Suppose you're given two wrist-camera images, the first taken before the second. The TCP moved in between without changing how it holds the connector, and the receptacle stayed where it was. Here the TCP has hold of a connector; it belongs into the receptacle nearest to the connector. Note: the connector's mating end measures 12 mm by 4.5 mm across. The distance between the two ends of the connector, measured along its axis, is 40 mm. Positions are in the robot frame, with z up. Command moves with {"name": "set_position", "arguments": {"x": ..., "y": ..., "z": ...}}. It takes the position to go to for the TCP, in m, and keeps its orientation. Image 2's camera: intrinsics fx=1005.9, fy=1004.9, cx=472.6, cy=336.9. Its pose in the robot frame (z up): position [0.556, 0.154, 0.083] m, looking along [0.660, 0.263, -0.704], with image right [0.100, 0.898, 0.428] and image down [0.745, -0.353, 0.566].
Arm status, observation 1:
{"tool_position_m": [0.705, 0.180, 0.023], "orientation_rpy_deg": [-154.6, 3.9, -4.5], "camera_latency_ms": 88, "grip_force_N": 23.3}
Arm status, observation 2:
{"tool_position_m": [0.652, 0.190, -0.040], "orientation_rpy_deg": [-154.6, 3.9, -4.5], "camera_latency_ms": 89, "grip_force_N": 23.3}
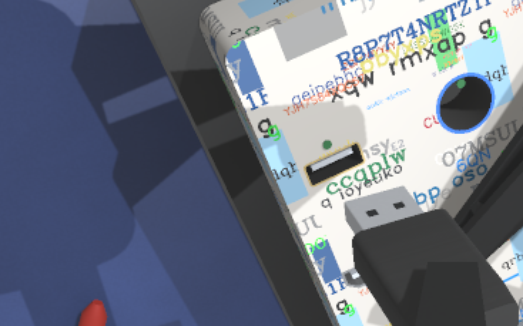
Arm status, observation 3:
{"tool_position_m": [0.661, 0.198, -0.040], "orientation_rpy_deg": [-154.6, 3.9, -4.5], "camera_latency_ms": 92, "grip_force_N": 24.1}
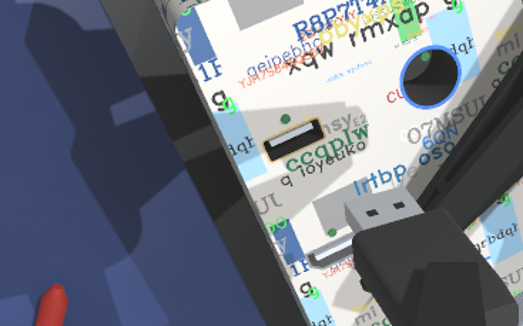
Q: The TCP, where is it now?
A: [0.661, 0.198, -0.040]
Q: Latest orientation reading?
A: [-154.6, 3.9, -4.5]
